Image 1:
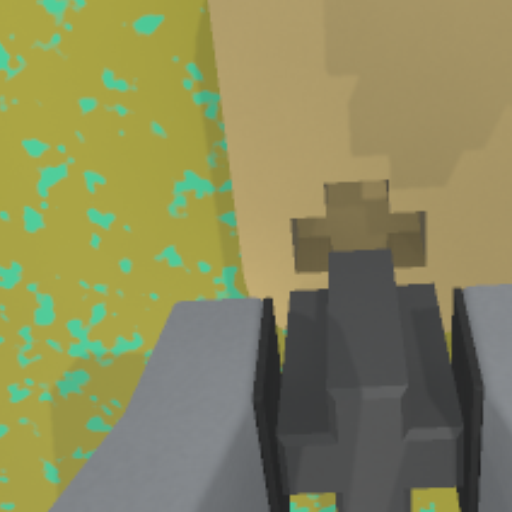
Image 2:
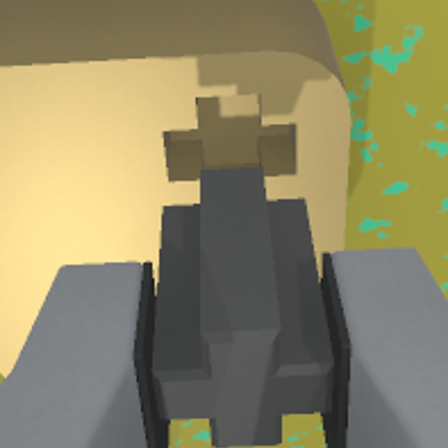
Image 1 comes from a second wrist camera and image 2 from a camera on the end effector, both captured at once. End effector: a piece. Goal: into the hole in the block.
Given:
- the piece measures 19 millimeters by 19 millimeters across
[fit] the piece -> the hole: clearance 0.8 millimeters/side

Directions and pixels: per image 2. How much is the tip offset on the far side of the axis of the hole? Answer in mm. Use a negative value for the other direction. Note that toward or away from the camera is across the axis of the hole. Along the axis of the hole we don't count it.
-1

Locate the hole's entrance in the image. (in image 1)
[359, 243]

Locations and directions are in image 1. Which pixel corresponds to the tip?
[363, 309]

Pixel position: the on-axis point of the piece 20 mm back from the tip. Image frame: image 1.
[368, 404]

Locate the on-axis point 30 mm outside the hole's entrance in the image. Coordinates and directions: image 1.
[365, 358]

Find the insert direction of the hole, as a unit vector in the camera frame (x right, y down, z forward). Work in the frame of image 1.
[0.00, -0.46, 0.89]

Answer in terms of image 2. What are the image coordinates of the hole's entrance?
[231, 153]

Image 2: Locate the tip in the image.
[234, 221]

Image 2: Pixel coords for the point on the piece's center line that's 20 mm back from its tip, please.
[240, 328]

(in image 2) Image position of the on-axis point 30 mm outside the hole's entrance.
[238, 284]

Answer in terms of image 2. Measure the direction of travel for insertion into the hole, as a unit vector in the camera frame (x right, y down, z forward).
[-0.01, -0.61, 0.80]

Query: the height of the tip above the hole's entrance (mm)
18

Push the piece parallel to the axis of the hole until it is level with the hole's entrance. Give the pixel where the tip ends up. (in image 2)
[230, 150]

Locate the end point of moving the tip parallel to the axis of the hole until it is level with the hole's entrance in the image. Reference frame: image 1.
[359, 246]
